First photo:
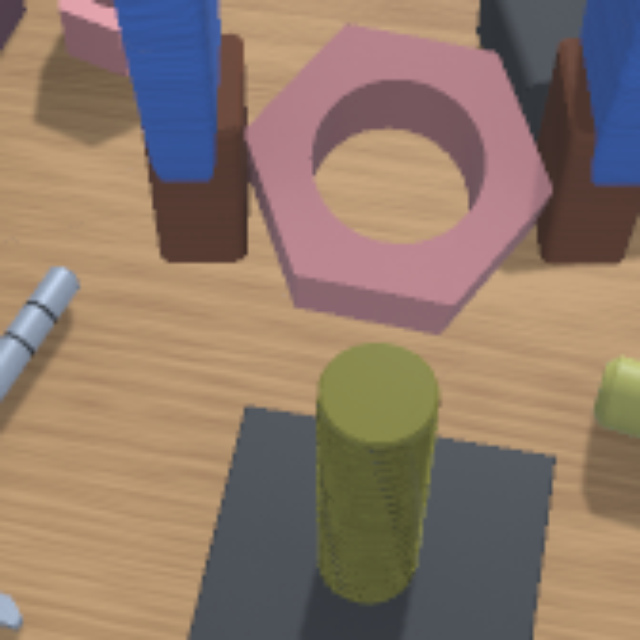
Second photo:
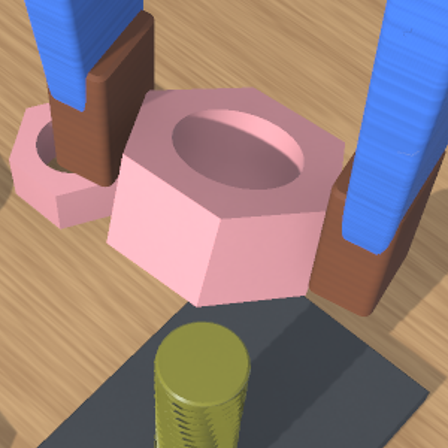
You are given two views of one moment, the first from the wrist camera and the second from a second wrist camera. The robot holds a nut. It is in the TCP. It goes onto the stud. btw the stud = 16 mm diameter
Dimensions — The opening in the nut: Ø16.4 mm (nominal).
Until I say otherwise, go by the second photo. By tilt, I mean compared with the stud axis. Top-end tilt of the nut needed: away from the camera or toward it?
The top end needs tilting 20° toward the camera.

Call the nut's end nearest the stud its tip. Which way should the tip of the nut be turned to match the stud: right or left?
Right
